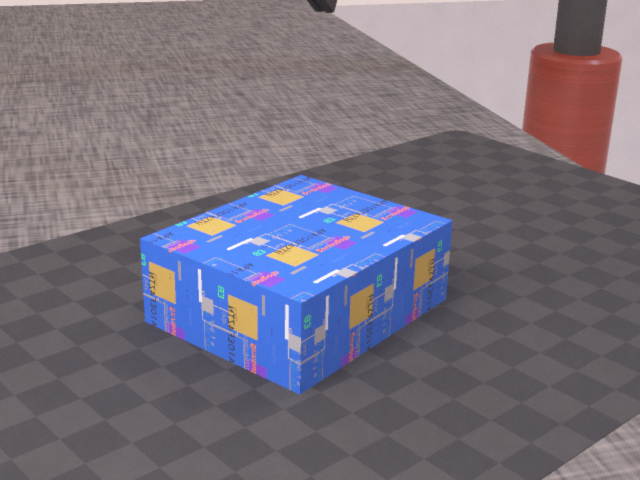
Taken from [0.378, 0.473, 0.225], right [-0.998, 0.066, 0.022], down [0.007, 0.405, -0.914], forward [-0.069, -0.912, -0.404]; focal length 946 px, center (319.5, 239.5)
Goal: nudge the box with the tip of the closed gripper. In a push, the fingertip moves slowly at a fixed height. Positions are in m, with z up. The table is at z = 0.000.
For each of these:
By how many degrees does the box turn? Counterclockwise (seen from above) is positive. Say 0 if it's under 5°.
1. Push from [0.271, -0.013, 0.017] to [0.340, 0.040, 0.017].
0
